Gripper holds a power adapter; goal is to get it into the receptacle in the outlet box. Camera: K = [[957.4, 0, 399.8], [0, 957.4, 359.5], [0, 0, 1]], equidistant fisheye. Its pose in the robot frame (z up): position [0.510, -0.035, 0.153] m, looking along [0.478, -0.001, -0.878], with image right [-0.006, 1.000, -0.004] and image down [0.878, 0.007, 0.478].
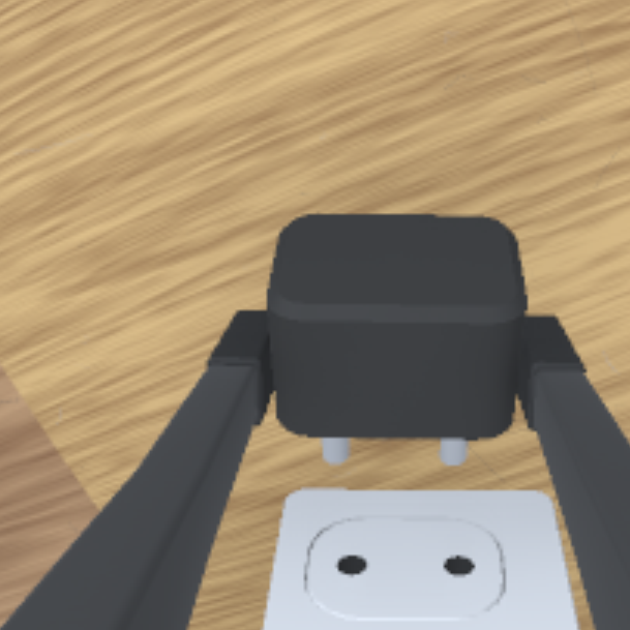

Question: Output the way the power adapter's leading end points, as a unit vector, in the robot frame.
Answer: [0.98, -0.01, -0.18]

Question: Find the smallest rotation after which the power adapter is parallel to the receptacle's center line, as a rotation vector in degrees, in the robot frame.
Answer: [0, -11, 1]

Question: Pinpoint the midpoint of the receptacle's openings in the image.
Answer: [405, 565]

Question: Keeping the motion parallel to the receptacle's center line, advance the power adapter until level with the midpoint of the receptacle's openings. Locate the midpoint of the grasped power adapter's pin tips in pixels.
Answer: [394, 568]

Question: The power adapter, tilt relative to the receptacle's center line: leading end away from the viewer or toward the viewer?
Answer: Away

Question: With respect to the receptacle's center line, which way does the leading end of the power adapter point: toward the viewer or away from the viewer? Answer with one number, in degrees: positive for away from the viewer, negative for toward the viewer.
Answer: 11

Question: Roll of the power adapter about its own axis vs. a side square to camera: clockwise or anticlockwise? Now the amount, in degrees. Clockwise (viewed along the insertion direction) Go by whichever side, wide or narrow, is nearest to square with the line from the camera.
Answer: 0°

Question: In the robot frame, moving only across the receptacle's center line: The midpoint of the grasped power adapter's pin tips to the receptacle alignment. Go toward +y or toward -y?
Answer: +y

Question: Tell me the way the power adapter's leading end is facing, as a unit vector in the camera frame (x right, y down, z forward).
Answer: [-0.01, 0.77, 0.63]

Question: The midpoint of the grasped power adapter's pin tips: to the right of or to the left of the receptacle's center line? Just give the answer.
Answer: Left
